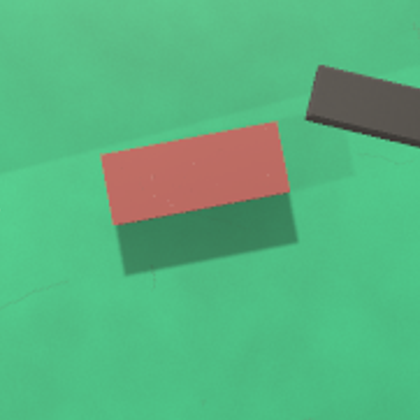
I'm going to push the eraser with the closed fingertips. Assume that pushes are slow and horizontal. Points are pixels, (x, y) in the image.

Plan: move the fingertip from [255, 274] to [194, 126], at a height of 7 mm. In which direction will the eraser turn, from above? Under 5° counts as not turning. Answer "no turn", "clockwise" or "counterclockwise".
counterclockwise
